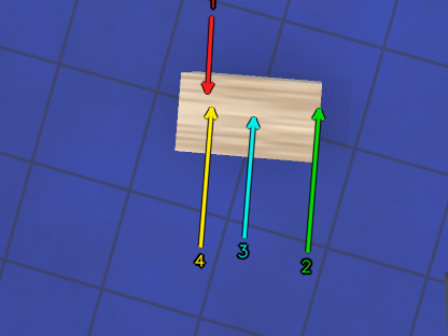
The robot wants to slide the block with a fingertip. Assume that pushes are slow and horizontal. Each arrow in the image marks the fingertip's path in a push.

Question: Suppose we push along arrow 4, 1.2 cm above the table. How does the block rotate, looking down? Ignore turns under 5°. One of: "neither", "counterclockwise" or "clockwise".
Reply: clockwise
